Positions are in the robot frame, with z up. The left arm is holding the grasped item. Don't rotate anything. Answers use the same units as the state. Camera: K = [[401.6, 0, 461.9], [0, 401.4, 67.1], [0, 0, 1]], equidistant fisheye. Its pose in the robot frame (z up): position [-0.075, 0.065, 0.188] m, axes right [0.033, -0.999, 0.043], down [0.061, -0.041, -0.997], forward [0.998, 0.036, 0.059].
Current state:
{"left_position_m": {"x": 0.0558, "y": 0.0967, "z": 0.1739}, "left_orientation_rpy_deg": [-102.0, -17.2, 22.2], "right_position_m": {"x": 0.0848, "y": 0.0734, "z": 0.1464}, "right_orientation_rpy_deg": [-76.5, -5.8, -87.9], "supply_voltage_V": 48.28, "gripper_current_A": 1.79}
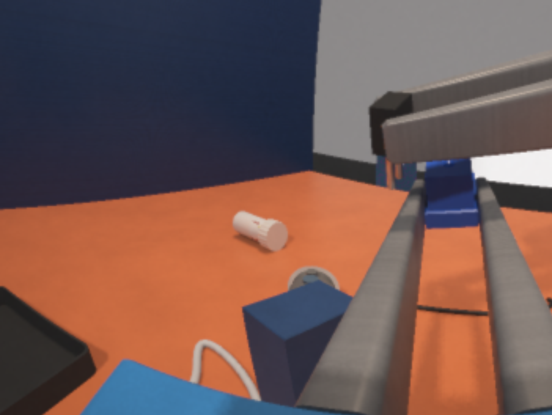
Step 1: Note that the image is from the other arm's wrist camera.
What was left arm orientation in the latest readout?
[-102.0, -17.2, 22.2]

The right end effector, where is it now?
{"x": 0.0848, "y": 0.0734, "z": 0.1464}

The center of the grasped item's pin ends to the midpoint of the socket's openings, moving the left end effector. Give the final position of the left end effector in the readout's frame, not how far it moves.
{"x": 0.0728, "y": 0.0793, "z": 0.1806}
